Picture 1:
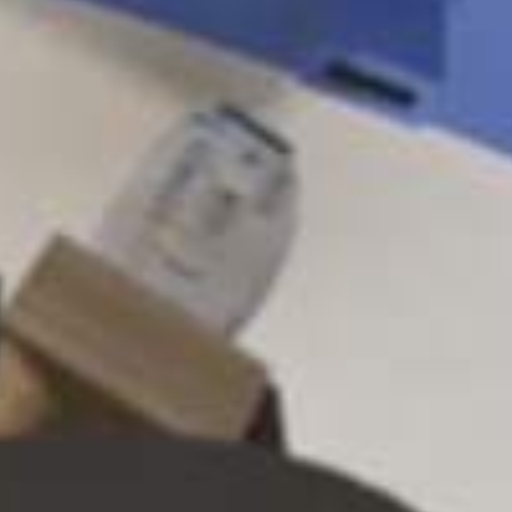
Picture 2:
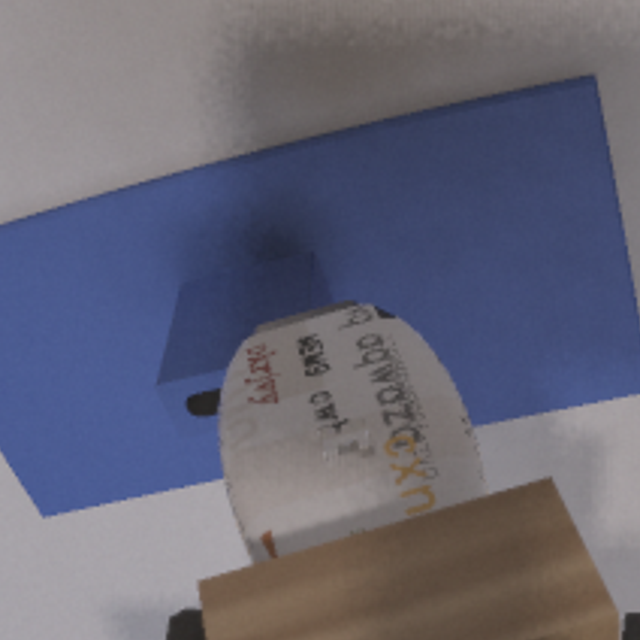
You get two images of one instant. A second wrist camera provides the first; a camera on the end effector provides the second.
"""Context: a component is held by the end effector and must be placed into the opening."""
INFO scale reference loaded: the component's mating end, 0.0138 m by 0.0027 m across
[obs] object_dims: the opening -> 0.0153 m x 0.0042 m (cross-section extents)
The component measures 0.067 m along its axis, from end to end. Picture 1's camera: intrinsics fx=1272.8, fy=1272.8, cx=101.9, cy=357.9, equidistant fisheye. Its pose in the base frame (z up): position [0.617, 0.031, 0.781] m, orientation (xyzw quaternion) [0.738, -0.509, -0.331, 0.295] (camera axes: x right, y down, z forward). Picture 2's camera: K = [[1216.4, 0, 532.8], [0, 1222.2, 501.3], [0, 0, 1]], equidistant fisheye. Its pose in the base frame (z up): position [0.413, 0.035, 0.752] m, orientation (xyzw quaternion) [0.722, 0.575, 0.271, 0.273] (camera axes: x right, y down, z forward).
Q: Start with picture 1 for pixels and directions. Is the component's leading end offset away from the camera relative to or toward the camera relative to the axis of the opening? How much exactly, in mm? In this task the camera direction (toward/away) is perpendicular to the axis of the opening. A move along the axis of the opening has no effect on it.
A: 7.7 mm away
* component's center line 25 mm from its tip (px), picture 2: (345, 450)
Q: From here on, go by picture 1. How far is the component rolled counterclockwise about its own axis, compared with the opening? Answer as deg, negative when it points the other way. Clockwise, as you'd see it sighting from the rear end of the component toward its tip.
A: -6
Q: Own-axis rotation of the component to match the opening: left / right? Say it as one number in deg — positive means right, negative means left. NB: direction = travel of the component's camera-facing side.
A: -6
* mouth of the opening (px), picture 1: (371, 85)
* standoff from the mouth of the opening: 4.3 mm
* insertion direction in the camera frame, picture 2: [-0.08, -0.71, 0.70]
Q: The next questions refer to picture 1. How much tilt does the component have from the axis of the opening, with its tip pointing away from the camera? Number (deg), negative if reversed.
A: 4
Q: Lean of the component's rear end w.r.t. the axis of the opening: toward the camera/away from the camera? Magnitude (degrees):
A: 4 degrees toward
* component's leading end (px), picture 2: (305, 320)
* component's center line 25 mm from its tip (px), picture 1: (198, 228)
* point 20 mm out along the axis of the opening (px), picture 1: (365, 175)
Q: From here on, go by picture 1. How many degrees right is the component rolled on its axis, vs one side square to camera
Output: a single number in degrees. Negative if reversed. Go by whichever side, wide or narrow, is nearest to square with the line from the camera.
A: 3
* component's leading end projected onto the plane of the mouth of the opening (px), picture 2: (308, 300)
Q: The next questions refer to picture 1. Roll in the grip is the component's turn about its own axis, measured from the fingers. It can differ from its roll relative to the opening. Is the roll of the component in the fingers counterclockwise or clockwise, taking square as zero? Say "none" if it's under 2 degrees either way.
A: counterclockwise
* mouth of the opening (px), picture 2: (239, 396)
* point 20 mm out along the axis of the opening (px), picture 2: (223, 505)
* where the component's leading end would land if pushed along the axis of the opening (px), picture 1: (259, 111)
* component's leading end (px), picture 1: (256, 128)
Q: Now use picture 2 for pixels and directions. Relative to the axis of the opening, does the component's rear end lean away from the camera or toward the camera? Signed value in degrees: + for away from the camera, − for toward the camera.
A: -6
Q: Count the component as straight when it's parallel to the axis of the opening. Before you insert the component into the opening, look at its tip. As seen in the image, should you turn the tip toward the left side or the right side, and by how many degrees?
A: The right side, 12 degrees
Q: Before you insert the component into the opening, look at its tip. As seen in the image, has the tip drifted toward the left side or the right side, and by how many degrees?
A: The left side, 12 degrees
